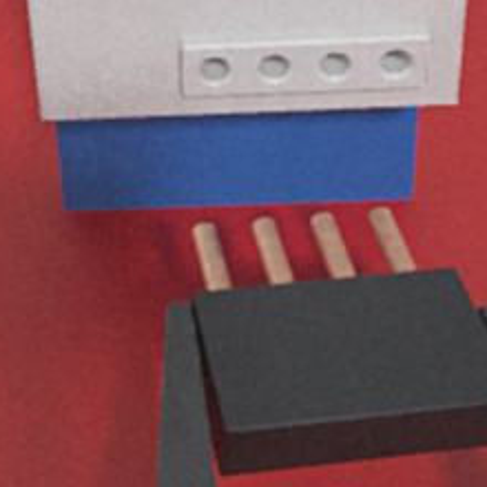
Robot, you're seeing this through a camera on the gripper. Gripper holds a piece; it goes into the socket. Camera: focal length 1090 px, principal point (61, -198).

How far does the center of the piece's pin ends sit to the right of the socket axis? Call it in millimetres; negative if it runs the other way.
-6.2

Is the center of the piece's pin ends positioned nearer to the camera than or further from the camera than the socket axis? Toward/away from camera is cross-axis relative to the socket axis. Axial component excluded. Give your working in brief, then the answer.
Leading end at (292, 223), socket at (305, 68)
Gap along the axis ≈ 9.7 mm
Pushed straight in, it lands at (281, 170)
Its miss has a component of 96.3 px further from the camera
Scale that way ≈ 5.68 px/mm
Offset = 96.3 / 5.68 = 17.0 mm
So: further

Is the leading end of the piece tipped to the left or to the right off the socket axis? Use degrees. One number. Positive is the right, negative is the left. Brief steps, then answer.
Leading end at (292, 223)
20 mm back along its center line: (342, 364)
If it were straight, that would be at (319, 356)
The difference has a component of 21.4 px to the right
At about 8.66 px/mm, that's 21.4 / 8.66 = 2.5 mm
Its tail end leans asin(2.5 / 20) = 7° that way, so its leading end points to the left
So: -7

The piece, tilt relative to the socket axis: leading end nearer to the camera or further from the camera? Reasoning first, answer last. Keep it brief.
If it were straight, the piece would be seen about 47° from end-on
It's seen about 53° from end-on
Its tail end leans 53 - 47 = 6° further from the camera, so its leading end points nearer to the camera
So: nearer

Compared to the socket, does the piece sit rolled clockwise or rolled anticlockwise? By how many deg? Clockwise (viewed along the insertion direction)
clockwise, 5°
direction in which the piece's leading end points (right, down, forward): [-0.11, -0.49, 0.86]
